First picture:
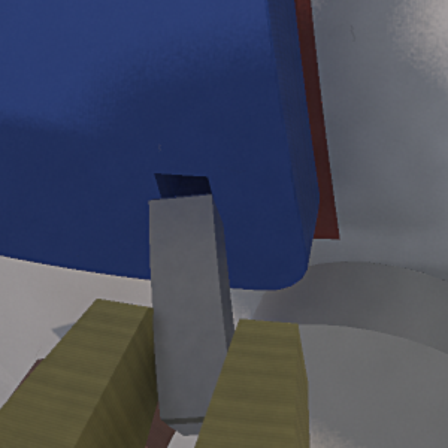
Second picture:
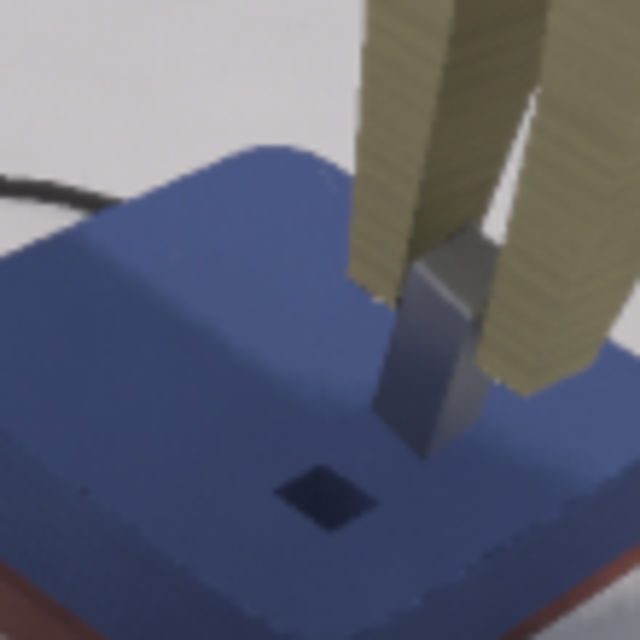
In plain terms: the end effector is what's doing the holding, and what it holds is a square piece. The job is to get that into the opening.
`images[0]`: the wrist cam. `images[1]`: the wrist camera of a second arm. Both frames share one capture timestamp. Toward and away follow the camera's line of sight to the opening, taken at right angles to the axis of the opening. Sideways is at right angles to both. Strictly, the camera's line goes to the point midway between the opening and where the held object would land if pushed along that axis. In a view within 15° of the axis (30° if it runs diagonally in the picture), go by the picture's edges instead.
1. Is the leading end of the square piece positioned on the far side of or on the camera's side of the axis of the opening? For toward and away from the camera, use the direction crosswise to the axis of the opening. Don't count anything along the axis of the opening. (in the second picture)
far side

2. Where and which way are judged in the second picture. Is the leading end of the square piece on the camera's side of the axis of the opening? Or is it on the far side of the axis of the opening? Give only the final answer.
far side

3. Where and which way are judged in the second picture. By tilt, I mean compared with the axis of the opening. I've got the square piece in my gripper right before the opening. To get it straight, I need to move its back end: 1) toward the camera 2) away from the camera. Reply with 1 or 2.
2

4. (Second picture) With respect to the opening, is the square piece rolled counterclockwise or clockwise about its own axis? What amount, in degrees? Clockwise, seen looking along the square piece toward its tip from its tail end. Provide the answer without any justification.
2° clockwise
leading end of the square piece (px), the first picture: (186,209)
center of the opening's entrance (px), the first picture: (186,196)
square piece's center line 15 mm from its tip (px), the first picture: (194,316)
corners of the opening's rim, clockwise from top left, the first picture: (153,173), (207,176), (218,219), (166,215)
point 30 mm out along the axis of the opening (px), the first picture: (121,354)
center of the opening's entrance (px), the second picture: (326,497)
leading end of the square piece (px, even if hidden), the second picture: (423,416)
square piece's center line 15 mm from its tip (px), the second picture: (447,342)
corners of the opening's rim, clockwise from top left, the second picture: (270,491), (322,462), (381,503), (330,533)
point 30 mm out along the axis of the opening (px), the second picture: (385,259)
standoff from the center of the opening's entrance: 10.5 mm
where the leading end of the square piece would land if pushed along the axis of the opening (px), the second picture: (402,495)
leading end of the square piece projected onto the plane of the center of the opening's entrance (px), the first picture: (207,160)
